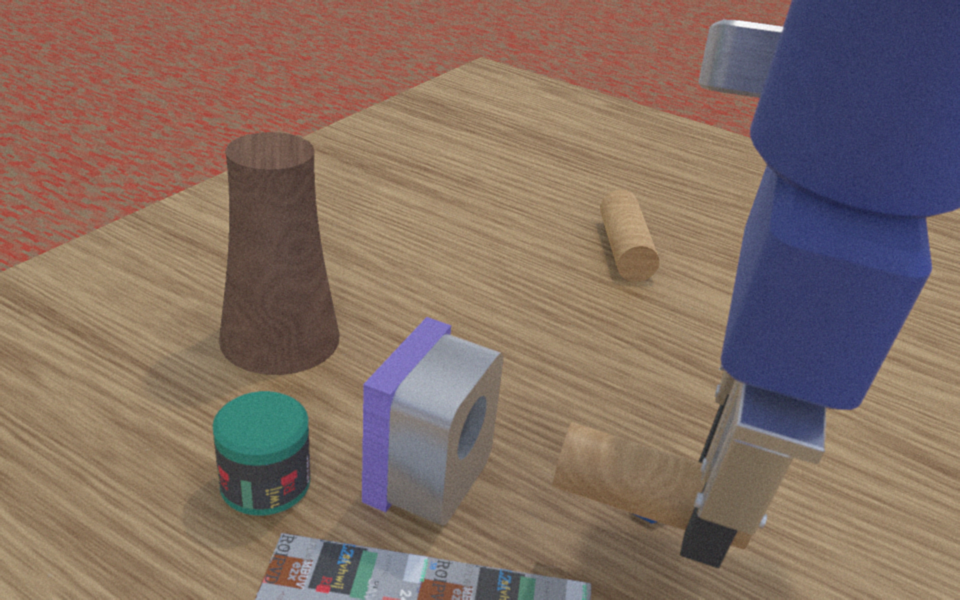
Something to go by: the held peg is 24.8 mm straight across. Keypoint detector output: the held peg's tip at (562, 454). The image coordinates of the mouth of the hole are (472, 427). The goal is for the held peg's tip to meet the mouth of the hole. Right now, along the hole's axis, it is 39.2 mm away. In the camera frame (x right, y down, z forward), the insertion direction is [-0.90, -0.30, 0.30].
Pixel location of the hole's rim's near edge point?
(463, 424)
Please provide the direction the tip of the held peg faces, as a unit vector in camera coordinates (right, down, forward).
[-0.94, -0.28, 0.19]
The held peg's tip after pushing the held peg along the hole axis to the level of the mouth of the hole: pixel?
(467, 418)
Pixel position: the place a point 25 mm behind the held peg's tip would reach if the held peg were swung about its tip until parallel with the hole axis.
(626, 478)
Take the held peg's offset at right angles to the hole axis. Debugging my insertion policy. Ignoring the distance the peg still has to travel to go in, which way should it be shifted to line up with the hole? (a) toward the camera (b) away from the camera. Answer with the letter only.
b
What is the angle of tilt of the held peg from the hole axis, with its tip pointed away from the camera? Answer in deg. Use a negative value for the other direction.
-6
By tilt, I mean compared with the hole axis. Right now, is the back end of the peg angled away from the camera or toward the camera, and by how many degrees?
Away from the camera, 6 degrees
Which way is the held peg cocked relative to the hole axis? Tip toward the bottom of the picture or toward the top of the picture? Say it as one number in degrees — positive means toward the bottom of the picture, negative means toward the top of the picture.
3
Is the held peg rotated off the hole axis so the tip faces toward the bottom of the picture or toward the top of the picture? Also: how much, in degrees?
3° down
